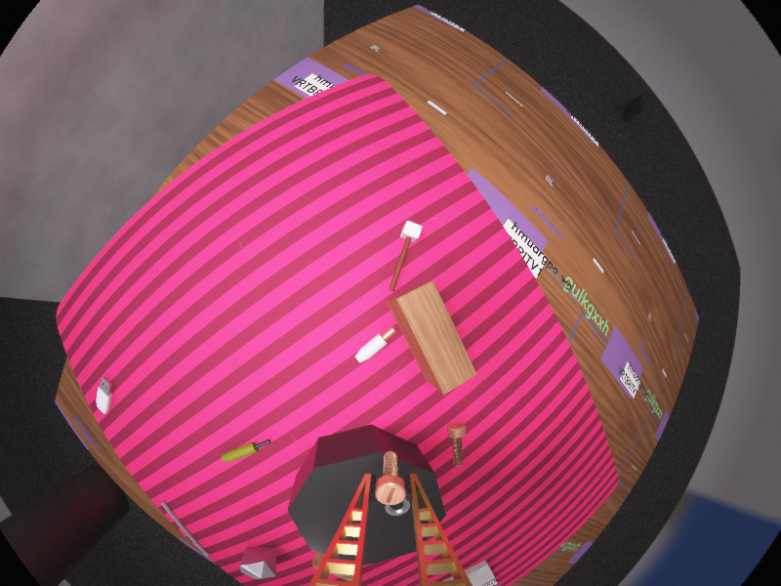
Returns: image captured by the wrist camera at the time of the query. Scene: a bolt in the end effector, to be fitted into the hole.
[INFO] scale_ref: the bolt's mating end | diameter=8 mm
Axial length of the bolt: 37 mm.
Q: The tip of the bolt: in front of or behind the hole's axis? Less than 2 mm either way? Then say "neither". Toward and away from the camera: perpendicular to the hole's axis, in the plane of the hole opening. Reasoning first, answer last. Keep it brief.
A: Tip at [390, 456], hole at [397, 506]
Gap along the axis ≈ 3.6 mm
Pushed straight in, it lands at [389, 453]
Its miss has a component of 53.0 px toward the viewer
Scale that way ≈ 1.22 px/mm
Offset = 53.0 / 1.22 = 43.4 mm
Answer: in front

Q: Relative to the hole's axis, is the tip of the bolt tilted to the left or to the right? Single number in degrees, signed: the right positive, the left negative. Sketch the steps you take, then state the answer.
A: Tip at [390, 456]
30 mm back along its center line: [390, 486]
If it were straight, that would be at [400, 482]
The difference has a component of 10.8 px to the left
At about 2.0 px/mm, that's 10.8 / 2.0 = 5.4 mm
Its tail end leans asin(5.4 / 30) = 10° that way, so its tip points to the right
Answer: +10
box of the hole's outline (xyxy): [391, 501, 404, 511]
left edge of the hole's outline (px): [391, 508]
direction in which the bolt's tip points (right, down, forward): [0.00, 0.00, 1.00]
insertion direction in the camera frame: [-0.17, 0.08, 0.98]
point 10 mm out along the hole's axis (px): [400, 515]
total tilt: 11 degrees
